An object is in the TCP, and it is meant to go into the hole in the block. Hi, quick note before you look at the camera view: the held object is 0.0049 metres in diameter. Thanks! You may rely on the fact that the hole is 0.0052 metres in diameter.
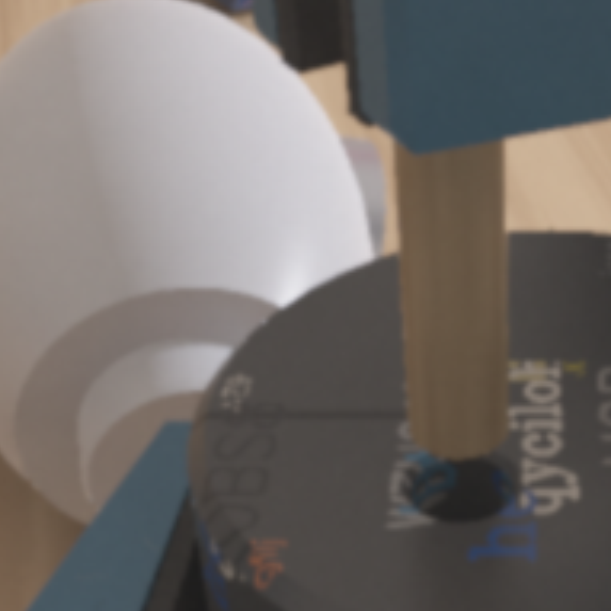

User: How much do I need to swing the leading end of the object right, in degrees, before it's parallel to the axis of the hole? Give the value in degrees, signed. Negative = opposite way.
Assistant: 0
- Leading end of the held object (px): (459, 435)
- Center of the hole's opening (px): (461, 483)
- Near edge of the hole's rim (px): (462, 517)
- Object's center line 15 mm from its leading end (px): (449, 163)
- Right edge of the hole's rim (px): (513, 480)
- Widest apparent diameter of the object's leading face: 78 px
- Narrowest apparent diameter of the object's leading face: 47 px
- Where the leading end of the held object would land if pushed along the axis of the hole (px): (461, 483)
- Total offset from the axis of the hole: 0.0 mm
